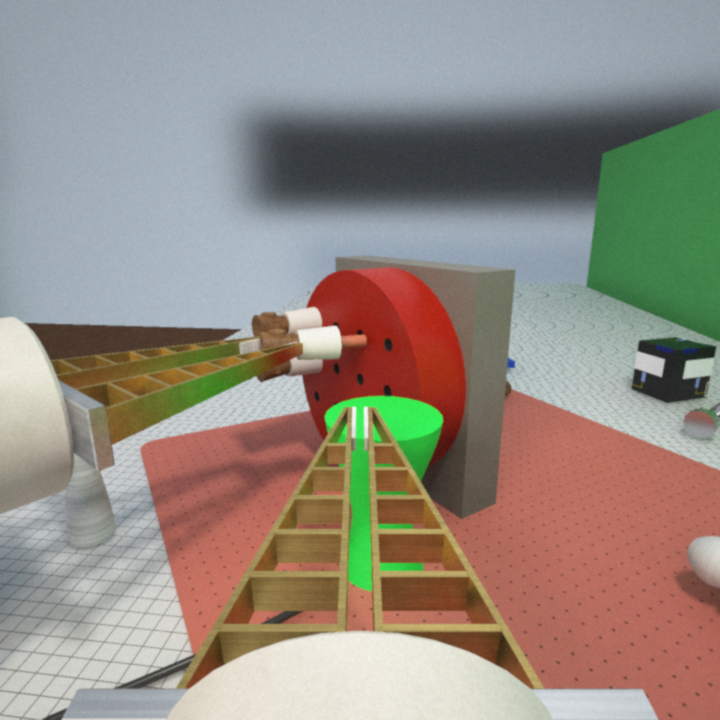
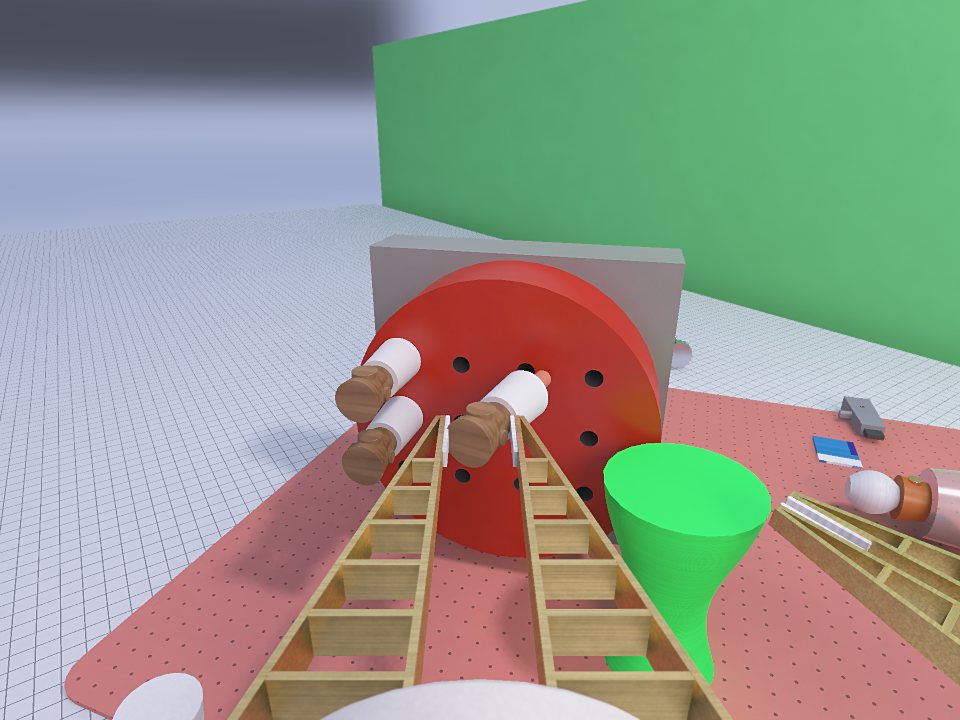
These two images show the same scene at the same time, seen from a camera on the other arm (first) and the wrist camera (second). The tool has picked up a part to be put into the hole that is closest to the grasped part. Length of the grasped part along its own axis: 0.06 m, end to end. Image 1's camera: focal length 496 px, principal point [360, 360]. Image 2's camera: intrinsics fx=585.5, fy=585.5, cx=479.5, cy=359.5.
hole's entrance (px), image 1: [360, 335]
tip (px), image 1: [364, 340]
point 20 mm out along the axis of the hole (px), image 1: [331, 340]
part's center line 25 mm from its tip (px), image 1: [323, 343]
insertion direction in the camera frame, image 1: [0.82, -0.15, 0.55]
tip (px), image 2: [543, 378]
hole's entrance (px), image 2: [525, 371]
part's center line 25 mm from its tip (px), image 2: [516, 401]
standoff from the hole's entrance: 2.0 mm
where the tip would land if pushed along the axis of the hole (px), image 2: [544, 376]
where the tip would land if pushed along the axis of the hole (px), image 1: [367, 340]

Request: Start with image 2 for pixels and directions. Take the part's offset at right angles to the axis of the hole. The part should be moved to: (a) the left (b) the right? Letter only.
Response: a

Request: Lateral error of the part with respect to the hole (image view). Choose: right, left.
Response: Right

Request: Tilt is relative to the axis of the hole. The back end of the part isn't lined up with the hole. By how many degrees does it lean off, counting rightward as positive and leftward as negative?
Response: -15°

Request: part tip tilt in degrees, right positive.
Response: 15
